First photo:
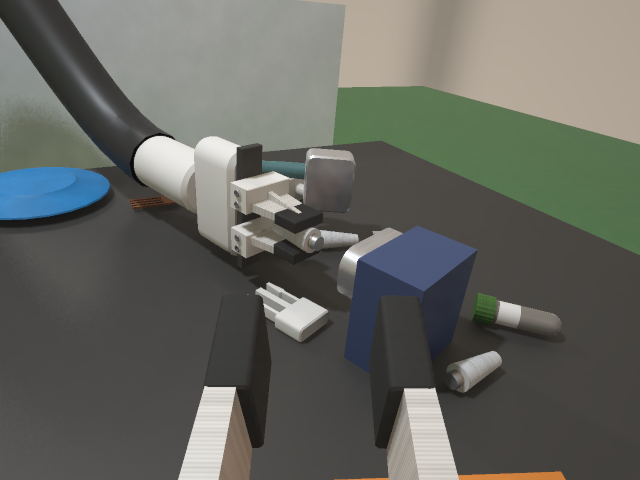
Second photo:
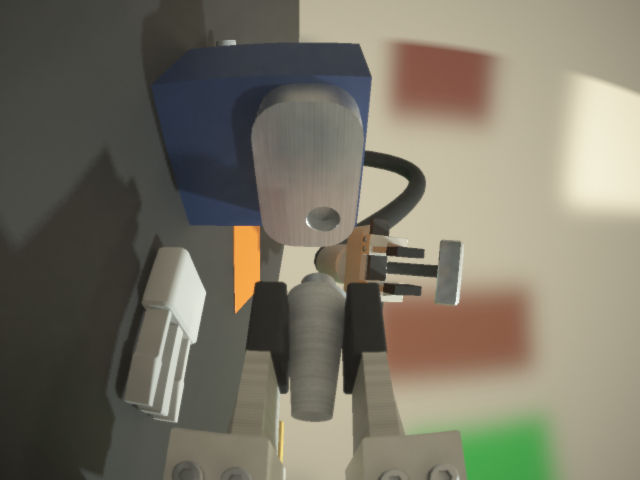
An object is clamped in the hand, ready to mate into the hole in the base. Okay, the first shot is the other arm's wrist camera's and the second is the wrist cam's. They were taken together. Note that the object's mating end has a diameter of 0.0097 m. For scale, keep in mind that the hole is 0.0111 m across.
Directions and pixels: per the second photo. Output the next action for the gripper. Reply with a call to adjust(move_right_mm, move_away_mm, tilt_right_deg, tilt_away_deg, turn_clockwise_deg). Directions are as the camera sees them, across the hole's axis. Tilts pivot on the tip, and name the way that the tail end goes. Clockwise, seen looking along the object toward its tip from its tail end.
adjust(1.5, 1.9, 2, 0, 0)
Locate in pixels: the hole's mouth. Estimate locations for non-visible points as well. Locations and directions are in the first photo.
[353, 260]
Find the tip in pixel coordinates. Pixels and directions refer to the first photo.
[319, 244]
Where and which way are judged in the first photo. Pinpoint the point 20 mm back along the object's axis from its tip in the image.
[295, 233]
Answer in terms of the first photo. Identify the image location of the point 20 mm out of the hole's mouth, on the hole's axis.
[327, 247]
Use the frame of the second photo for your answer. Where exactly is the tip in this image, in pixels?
[318, 282]
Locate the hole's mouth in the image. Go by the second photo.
[323, 219]
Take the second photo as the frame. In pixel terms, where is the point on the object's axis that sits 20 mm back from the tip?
[315, 347]
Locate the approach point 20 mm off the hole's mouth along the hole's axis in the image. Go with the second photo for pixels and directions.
[323, 265]
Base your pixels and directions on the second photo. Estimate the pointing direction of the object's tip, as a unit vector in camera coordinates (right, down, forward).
[0.04, -0.72, 0.69]
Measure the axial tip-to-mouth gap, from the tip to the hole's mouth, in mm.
28
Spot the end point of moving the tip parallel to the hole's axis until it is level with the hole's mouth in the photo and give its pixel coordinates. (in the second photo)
[318, 215]
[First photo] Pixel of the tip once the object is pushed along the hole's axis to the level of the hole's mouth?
[355, 261]
